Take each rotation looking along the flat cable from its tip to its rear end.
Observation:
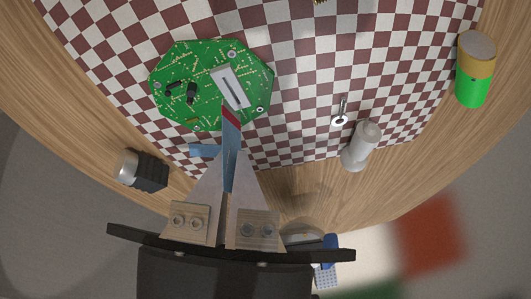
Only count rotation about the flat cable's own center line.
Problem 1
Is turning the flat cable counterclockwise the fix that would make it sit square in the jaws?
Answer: yes
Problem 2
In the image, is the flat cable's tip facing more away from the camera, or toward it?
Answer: away
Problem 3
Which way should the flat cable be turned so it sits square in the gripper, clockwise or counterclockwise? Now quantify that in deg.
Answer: counterclockwise, 20 degrees
